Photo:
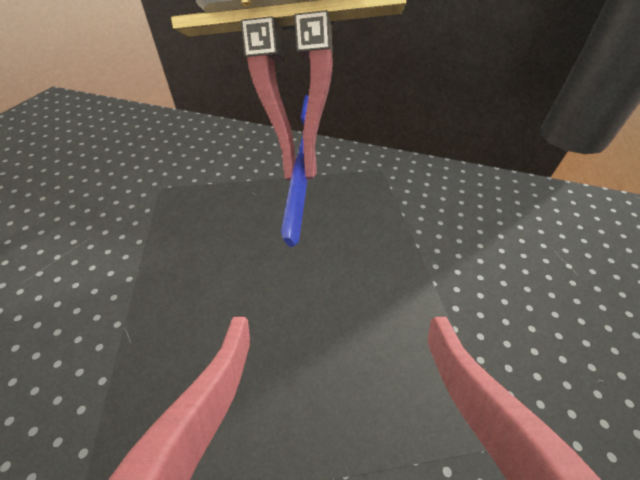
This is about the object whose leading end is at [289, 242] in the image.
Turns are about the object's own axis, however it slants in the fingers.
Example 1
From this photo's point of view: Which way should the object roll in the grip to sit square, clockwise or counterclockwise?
Clockwise
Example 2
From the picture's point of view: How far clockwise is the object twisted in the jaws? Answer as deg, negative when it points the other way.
-18
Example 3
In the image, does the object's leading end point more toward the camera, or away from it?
Toward
